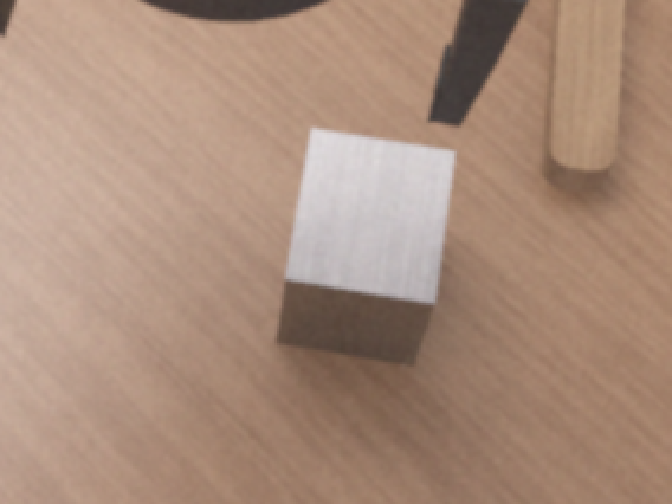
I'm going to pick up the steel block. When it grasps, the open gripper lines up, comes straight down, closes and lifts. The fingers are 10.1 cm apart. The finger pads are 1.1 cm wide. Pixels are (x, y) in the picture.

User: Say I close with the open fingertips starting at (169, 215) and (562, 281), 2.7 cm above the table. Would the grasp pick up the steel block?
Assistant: Yes.
